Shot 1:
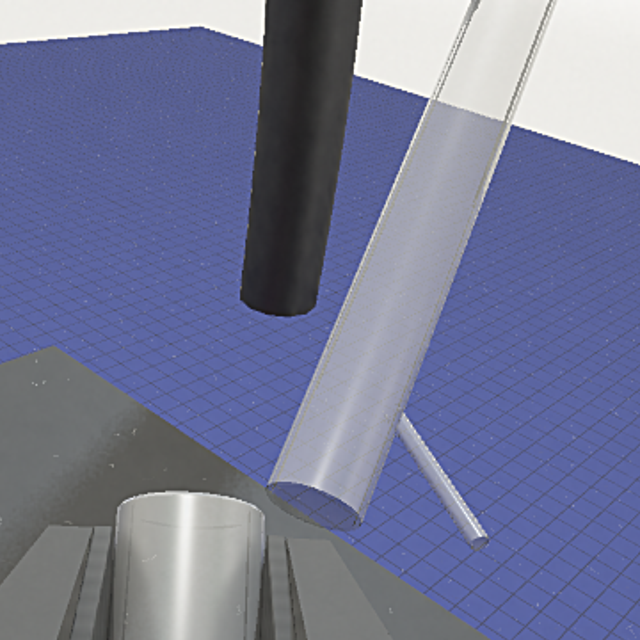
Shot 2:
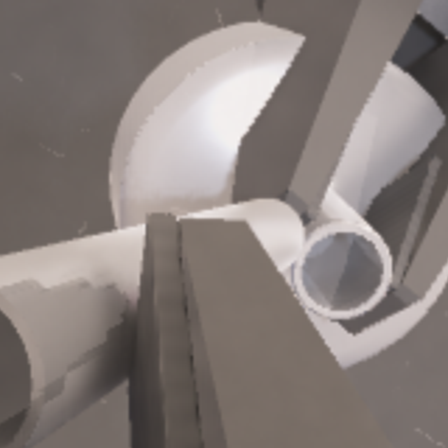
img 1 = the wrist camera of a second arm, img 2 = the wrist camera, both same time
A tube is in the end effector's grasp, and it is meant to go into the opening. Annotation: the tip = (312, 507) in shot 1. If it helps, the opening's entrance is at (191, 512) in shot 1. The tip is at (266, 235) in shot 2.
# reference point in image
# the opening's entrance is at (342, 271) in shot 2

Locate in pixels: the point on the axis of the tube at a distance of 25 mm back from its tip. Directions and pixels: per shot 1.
(387, 320)
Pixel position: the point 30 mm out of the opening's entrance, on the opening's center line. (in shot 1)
(205, 256)
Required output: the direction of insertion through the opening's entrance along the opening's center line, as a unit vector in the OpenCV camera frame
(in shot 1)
[-0.04, 0.96, -0.26]
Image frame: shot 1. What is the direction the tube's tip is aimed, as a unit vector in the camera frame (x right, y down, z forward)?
[-0.38, 0.87, -0.30]
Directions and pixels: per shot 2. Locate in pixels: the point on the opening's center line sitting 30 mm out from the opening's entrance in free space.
(395, 336)
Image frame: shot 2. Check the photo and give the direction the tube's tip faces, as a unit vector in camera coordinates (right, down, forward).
[0.28, -0.02, 0.96]
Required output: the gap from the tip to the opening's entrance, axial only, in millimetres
2.0 mm
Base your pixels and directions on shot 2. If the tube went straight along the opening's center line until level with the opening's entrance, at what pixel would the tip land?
(264, 232)
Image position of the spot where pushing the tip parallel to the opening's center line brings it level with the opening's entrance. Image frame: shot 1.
(312, 525)
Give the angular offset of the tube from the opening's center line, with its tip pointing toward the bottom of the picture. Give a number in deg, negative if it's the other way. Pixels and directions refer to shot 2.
10.6
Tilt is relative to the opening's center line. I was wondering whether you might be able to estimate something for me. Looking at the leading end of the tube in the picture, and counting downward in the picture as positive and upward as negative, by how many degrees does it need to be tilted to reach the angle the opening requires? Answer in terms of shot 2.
-10.6°
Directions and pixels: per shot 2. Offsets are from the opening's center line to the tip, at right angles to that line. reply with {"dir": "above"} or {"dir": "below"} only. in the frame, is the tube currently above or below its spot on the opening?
{"dir": "above"}
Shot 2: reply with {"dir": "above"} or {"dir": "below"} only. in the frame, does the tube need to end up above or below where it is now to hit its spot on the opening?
{"dir": "below"}
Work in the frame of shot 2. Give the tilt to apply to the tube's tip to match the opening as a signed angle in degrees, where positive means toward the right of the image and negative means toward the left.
-17.0°
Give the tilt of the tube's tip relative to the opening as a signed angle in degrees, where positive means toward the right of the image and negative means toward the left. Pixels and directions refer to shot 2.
+17.0°
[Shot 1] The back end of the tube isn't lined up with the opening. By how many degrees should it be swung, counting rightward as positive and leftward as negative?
-19.8°
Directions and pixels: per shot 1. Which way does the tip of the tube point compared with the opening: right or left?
Left
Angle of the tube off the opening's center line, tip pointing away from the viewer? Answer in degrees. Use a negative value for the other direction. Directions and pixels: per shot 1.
-4.3
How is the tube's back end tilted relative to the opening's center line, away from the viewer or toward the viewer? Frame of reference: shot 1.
Away
